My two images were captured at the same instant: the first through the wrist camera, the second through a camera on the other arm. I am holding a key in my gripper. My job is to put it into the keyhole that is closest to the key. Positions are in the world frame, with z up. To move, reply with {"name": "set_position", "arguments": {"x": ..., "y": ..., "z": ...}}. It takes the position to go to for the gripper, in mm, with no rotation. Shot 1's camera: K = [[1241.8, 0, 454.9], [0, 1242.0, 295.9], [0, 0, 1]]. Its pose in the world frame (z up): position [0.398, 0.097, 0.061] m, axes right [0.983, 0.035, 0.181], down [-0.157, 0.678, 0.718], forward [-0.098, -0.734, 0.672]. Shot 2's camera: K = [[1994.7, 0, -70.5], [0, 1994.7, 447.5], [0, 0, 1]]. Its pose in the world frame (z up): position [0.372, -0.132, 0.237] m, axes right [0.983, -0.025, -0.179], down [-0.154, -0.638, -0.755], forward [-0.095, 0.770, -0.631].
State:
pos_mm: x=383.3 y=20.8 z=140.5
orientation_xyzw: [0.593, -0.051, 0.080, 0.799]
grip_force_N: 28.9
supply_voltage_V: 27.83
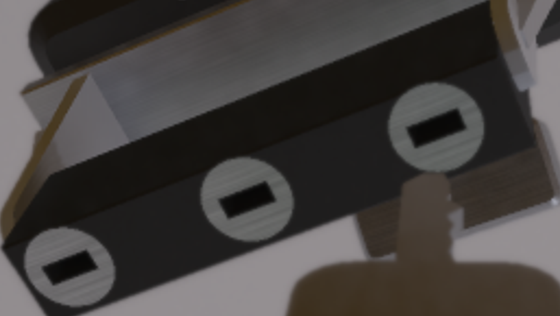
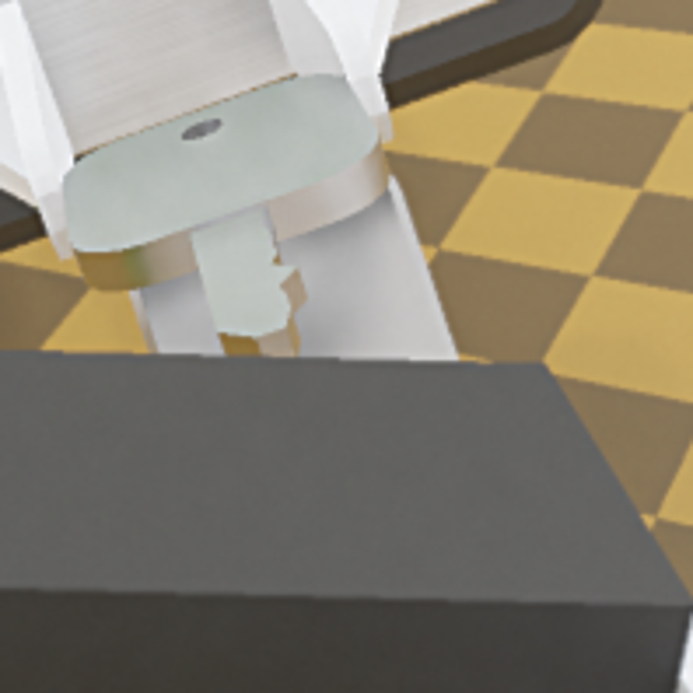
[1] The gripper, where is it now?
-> x=383.3 y=20.8 z=140.5

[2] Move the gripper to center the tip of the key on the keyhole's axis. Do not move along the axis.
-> {"name": "set_position", "arguments": {"x": 382.2, "y": 21.7, "z": 144.2}}
